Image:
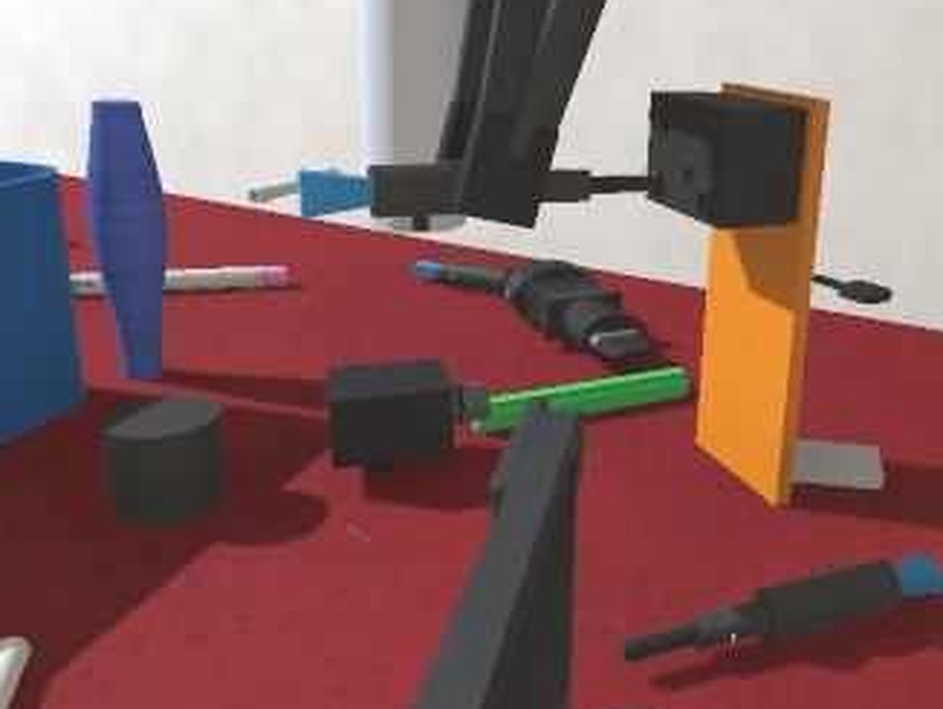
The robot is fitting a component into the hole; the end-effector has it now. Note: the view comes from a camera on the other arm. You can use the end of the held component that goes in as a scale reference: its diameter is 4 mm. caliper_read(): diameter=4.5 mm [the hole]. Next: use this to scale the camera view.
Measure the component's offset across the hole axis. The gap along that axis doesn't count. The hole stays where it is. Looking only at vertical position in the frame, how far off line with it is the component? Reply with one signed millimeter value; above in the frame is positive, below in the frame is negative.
-1.1 mm

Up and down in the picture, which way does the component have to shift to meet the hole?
Up

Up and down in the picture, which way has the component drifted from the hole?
Down

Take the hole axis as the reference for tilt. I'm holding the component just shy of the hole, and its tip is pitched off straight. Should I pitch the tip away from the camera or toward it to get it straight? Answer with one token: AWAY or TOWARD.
AWAY

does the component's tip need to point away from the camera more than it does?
yes

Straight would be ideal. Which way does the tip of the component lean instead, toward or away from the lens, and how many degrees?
Toward the lens, 3°
